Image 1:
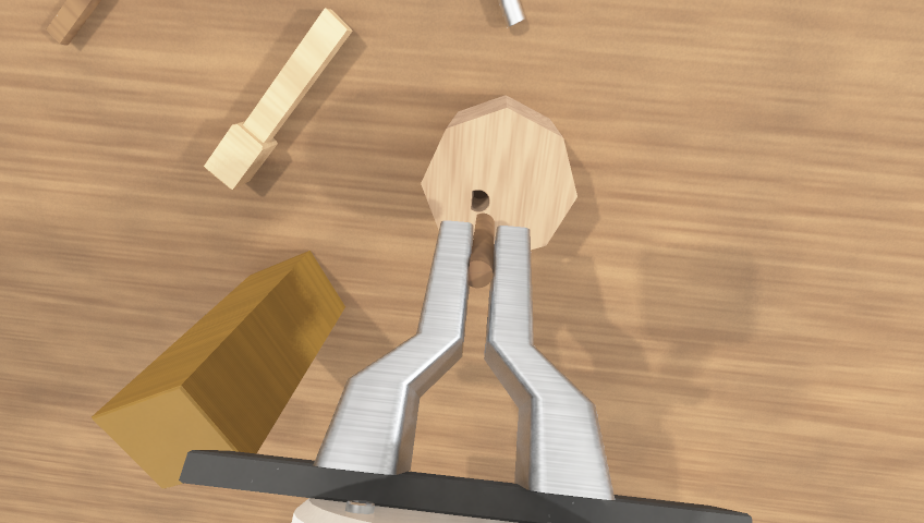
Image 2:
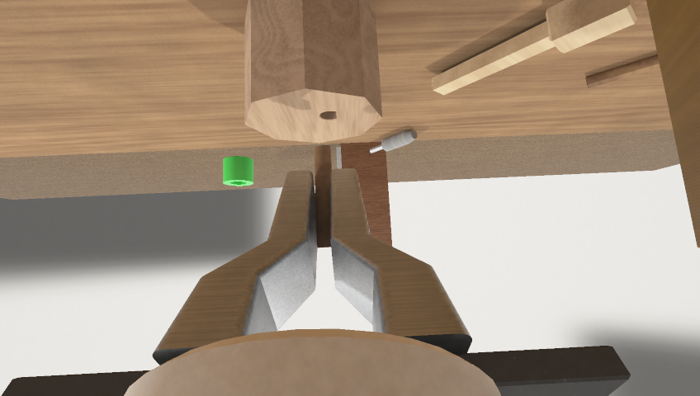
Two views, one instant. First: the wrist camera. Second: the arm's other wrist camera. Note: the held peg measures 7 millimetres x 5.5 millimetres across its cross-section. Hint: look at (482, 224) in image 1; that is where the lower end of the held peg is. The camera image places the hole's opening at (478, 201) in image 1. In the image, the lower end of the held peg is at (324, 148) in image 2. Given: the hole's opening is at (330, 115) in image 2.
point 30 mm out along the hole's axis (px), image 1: (472, 237)
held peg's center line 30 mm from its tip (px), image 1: (478, 270)
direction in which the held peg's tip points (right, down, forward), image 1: [0.08, -0.43, 0.90]
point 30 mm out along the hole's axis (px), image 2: (334, 202)
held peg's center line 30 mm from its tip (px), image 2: (328, 240)
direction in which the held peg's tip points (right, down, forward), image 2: [-0.05, -0.99, 0.15]
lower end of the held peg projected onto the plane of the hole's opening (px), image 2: (323, 112)
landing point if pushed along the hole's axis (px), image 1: (484, 210)
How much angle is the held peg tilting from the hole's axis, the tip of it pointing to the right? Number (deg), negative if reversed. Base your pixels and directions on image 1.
0
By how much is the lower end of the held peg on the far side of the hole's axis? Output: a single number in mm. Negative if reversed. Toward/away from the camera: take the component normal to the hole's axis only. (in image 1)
2.8
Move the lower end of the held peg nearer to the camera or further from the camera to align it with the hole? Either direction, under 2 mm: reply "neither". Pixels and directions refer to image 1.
nearer
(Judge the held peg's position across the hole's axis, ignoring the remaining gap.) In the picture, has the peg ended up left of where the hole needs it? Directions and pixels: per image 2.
Yes
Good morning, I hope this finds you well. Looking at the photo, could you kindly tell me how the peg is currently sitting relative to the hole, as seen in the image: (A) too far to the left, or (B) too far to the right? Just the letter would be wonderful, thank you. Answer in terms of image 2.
A
